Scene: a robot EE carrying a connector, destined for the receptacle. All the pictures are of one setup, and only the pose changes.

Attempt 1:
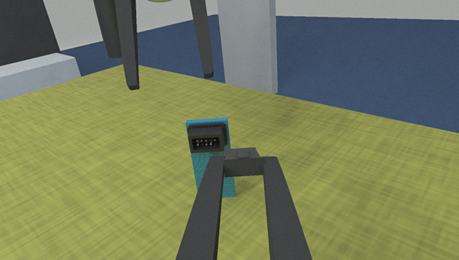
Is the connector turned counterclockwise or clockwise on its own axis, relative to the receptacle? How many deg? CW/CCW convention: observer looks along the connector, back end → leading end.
clockwise, 3°
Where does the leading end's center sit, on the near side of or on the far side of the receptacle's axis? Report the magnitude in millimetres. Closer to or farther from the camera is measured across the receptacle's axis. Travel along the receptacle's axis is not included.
near side, 13.6 mm
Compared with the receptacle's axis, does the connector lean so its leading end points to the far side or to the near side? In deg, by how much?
far side, 18°
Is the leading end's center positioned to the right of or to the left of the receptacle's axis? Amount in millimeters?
right, 21.6 mm

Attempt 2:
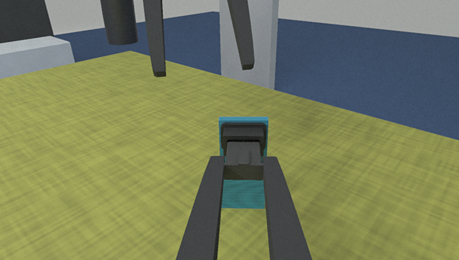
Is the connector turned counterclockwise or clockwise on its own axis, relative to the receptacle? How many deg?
0°
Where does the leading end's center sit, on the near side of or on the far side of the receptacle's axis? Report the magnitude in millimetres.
0.0 mm
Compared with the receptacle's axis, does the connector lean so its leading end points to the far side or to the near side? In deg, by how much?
0°
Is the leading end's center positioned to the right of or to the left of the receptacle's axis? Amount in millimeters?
0.0 mm
